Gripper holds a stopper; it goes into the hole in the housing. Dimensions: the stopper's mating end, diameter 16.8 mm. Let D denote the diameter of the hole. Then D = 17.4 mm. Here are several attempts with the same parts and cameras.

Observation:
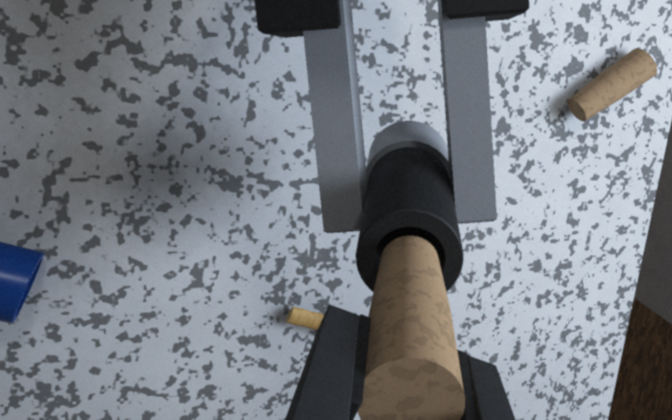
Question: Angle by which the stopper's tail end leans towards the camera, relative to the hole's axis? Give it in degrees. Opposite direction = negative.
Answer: 0
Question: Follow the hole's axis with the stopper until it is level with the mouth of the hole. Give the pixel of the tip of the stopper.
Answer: (409, 259)

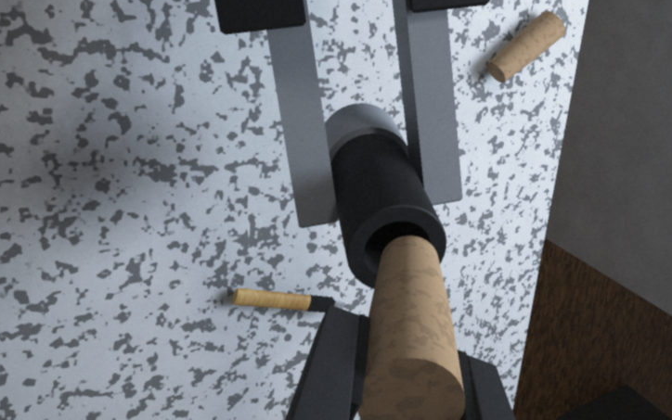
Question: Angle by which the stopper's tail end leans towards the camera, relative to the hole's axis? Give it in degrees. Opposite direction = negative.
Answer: 9
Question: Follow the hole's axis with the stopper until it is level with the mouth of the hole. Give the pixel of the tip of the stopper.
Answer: (402, 241)
